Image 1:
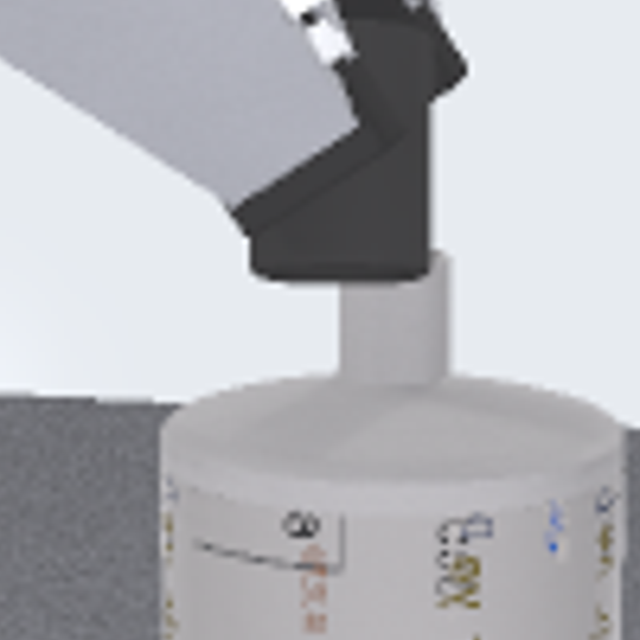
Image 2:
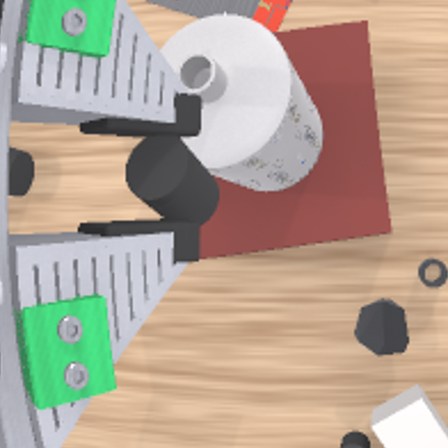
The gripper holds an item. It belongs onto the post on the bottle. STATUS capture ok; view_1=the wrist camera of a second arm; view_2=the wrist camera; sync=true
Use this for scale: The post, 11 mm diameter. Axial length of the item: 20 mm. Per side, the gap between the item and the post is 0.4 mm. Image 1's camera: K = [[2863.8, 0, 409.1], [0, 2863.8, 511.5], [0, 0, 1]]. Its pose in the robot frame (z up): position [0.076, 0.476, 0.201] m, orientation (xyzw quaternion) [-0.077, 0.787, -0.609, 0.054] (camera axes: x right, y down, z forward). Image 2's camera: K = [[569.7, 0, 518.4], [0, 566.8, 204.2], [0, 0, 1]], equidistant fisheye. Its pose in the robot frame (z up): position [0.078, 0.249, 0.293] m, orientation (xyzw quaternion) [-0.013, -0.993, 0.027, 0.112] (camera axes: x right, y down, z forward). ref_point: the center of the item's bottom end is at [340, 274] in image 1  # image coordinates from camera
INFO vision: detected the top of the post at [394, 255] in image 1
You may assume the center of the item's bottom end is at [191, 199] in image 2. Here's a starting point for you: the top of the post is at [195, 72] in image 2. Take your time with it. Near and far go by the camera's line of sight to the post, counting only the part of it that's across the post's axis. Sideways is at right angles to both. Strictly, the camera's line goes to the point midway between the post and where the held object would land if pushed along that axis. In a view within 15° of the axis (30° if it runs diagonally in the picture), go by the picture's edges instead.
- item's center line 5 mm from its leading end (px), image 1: [340, 216]
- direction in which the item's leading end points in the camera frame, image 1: [0.00, 1.00, -0.05]
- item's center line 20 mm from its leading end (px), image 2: [156, 165]
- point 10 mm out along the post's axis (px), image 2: [183, 60]
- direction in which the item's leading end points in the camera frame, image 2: [-0.14, 0.34, 0.93]
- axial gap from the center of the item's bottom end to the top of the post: 4 mm
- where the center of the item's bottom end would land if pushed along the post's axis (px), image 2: [196, 200]
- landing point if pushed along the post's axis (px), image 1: [340, 316]
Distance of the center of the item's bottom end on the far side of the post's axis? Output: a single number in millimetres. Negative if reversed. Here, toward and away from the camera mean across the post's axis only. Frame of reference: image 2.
-17
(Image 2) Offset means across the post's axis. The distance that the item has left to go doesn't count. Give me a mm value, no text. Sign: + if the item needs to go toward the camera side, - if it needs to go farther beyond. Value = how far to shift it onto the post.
-17
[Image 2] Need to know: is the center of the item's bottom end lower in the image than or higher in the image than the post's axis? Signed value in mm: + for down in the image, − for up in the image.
28
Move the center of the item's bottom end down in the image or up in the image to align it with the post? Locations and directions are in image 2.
up
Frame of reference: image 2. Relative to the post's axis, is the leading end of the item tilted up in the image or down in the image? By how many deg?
down, 13°
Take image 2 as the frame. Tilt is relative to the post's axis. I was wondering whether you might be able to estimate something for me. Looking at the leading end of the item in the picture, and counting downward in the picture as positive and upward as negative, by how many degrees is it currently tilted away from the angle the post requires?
+13°
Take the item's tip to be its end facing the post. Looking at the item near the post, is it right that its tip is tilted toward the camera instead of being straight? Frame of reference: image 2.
Yes
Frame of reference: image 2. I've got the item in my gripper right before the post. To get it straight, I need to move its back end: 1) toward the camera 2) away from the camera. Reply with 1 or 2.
1
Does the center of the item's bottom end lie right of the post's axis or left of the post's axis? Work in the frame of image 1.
left
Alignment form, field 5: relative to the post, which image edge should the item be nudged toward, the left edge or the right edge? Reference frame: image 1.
Right edge
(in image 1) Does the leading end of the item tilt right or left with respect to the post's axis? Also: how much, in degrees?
0°
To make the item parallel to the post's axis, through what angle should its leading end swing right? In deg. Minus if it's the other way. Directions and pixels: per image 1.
0
